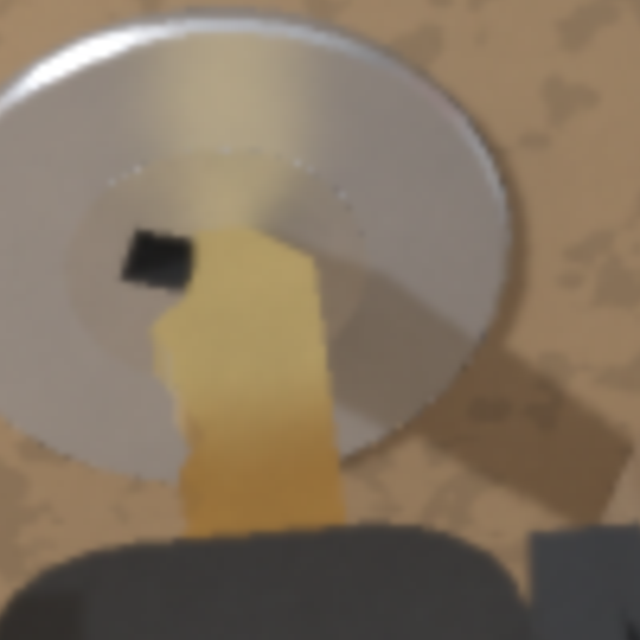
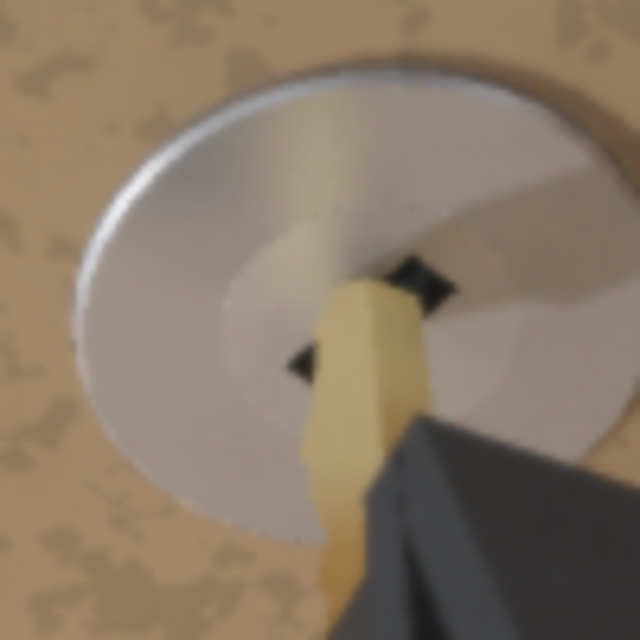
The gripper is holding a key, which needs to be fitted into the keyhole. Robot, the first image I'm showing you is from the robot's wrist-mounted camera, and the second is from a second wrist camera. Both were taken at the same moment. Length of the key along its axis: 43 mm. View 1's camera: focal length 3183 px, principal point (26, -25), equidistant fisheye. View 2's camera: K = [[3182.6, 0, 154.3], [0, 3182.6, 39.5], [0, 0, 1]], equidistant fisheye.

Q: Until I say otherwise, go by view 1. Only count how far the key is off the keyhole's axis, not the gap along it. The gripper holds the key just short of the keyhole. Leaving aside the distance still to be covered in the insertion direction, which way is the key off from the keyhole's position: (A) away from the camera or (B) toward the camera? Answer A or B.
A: B
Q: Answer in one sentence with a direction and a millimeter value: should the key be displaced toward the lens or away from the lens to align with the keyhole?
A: It should be displaced 1.2 mm away from the lens.
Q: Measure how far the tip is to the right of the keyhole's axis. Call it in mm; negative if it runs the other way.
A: +0.4
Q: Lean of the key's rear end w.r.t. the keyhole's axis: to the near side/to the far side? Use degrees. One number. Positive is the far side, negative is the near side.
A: -3
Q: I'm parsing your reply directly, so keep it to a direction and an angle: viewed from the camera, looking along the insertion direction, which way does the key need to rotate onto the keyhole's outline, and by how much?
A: clockwise 19°
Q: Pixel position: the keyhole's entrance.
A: (216, 270)
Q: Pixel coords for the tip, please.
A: (223, 251)
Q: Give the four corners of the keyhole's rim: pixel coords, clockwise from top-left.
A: (135, 227), (314, 260), (295, 311), (118, 280)
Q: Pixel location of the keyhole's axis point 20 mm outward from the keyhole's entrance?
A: (236, 570)
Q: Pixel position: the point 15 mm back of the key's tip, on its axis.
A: (241, 457)
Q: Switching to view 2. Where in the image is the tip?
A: (351, 315)
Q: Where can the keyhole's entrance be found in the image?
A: (371, 327)
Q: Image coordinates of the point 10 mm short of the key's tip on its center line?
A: (363, 449)
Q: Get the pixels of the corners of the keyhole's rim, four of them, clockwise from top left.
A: (283, 366), (411, 252), (460, 288), (332, 400)
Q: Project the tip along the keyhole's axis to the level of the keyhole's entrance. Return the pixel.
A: (351, 313)
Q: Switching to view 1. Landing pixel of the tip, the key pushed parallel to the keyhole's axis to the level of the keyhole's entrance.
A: (223, 248)
